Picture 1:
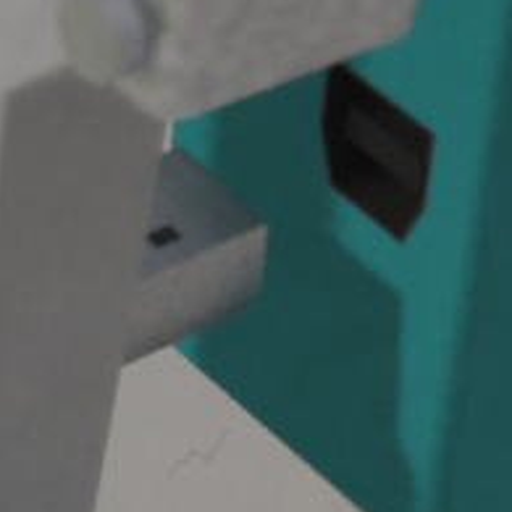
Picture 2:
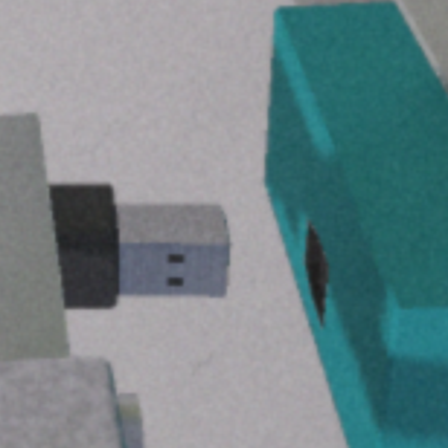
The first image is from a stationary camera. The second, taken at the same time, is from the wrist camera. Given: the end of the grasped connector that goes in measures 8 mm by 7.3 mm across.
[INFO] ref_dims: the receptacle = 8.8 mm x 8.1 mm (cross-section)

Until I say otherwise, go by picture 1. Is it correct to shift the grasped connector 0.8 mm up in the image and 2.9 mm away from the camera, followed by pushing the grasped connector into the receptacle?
No. That move goes the wrong way. Tilt the grasped connector's rear end 2 degrees towards the camera, pivoting on its leading end. Move the grasped connector 0.8 mm up in the image and 2.9 mm towards the camera. Then push it straight in.
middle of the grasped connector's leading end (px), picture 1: (222, 232)
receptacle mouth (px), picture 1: (373, 153)
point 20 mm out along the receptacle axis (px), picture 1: (90, 272)
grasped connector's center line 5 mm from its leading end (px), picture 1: (150, 264)
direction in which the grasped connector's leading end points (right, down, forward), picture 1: [0.81, -0.38, 0.43]
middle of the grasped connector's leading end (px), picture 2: (224, 245)
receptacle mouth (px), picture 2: (316, 269)
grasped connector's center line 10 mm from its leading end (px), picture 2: (133, 245)
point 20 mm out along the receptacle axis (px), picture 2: (131, 276)
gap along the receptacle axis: 9.4 mm
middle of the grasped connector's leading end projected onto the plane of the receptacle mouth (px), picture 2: (310, 242)
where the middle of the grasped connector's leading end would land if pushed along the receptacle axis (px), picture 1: (352, 177)
